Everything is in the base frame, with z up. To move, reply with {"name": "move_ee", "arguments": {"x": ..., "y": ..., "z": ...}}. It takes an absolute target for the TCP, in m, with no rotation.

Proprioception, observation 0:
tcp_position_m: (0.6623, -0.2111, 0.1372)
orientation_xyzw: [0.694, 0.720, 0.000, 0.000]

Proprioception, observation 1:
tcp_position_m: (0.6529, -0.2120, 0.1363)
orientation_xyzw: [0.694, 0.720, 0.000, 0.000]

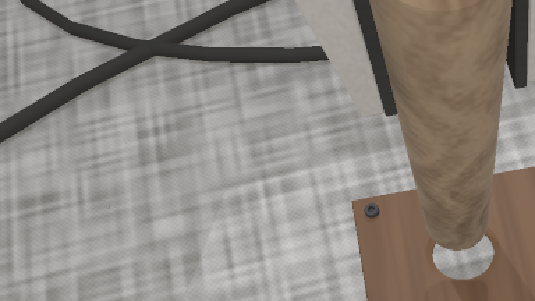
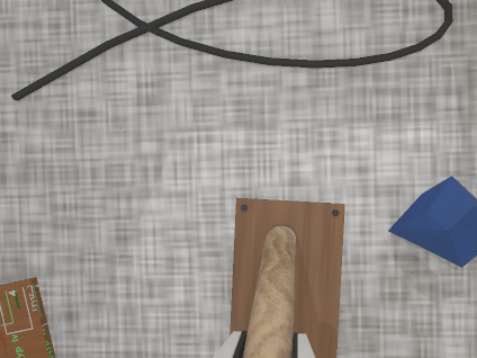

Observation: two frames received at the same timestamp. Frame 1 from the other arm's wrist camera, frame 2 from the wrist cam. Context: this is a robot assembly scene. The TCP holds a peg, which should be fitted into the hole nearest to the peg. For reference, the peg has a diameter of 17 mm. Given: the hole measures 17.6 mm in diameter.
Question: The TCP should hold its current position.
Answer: {"name": "move_ee", "arguments": {"x": 0.6529, "y": -0.2120, "z": 0.1363}}
